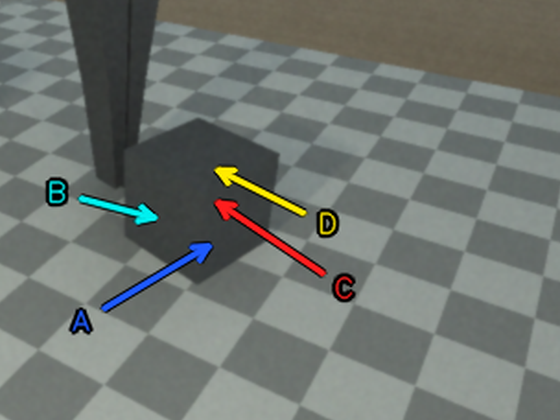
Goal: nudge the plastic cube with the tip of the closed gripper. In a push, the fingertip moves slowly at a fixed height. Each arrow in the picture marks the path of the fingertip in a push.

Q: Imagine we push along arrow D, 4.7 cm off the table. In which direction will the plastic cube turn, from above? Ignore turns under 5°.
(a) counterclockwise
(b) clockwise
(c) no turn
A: c
